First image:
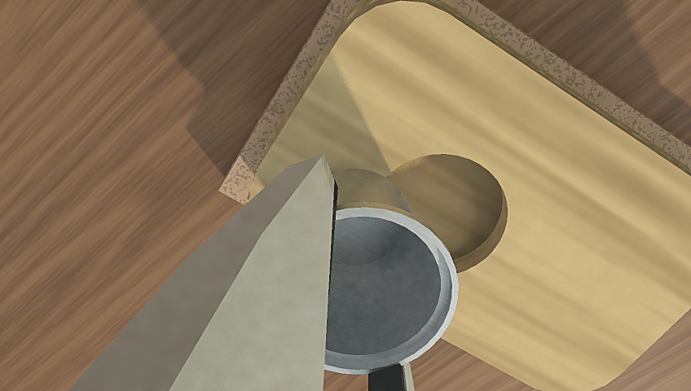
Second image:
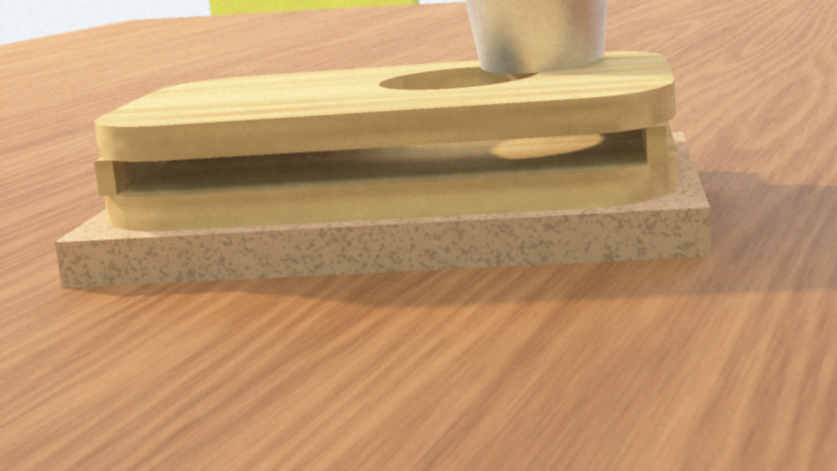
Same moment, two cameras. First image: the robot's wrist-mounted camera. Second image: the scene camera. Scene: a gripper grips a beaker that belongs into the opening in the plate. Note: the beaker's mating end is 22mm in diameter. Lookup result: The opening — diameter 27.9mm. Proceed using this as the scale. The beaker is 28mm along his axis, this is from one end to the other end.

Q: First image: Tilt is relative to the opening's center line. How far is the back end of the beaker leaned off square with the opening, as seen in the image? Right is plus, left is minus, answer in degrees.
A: 3°
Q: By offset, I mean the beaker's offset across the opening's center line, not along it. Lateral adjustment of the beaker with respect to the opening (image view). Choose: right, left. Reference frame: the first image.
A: Right
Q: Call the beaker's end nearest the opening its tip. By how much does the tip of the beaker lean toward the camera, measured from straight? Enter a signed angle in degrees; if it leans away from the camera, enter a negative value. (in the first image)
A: -2°
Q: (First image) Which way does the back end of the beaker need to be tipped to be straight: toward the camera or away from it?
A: The back end needs to be tipped away from the camera.
